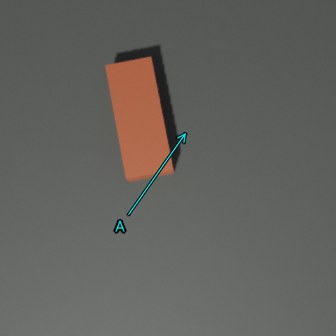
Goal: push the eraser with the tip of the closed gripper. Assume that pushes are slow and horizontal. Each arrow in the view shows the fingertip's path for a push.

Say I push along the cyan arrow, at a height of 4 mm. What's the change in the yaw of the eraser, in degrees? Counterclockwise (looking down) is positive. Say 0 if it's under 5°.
38
